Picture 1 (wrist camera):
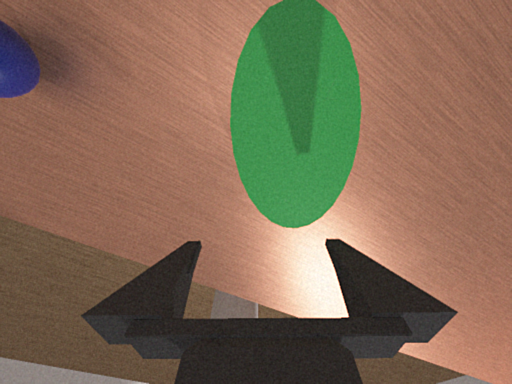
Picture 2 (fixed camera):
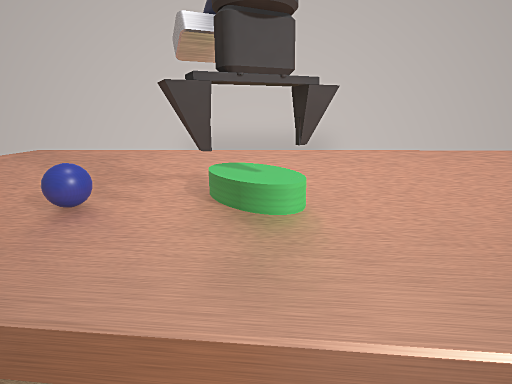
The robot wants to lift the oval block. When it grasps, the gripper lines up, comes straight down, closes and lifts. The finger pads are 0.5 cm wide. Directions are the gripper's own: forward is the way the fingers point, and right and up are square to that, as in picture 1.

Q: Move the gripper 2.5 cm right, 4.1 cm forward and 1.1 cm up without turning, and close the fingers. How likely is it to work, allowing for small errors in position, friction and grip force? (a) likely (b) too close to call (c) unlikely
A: a

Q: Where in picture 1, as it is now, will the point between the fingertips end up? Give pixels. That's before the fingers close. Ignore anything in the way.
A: (295, 190)

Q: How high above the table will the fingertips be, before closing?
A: 1.2 cm

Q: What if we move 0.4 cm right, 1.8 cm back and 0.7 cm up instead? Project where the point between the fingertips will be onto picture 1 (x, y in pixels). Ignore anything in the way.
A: (272, 259)

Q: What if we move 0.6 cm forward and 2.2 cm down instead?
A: (263, 259)

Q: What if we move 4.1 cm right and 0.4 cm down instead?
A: (330, 246)

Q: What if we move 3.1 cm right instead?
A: (314, 241)

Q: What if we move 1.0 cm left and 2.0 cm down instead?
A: (248, 263)

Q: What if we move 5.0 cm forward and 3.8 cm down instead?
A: (262, 231)

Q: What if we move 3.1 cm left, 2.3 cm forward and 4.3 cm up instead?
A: (207, 161)

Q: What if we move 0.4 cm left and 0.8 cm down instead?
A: (257, 251)
